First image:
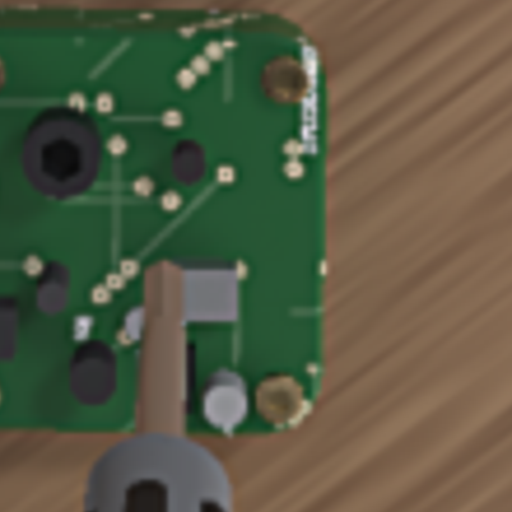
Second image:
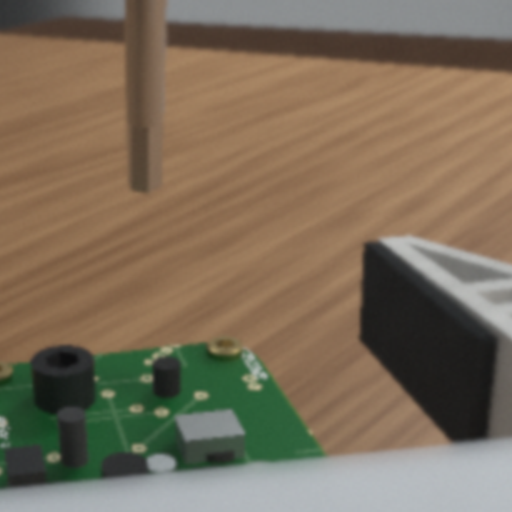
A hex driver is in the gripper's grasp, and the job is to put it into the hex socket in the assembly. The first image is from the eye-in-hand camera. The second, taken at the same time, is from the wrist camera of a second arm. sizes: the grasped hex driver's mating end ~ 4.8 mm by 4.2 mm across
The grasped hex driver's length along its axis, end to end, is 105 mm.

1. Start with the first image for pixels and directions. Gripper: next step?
Tilt the hex driver's rear end 15 deg toward the viewer, pivoting on its tip. Shift the hex driver 12.3 mm to the left and 4.1 mm toward the viewer. Then slide it straight in.
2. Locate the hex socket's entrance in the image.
[61, 159]
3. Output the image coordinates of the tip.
[164, 278]
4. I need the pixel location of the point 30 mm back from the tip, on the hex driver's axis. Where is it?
[158, 468]
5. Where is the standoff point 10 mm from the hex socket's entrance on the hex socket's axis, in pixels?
[58, 185]
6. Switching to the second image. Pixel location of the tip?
[144, 185]
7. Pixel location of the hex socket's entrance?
[62, 359]
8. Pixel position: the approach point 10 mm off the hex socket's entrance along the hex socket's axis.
[58, 299]
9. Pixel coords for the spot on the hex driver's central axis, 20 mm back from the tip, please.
[145, 43]
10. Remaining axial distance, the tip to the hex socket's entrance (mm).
27.4 mm
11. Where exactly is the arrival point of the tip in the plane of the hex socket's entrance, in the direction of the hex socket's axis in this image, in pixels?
[148, 364]
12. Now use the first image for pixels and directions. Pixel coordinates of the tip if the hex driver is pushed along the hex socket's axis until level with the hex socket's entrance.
[161, 198]
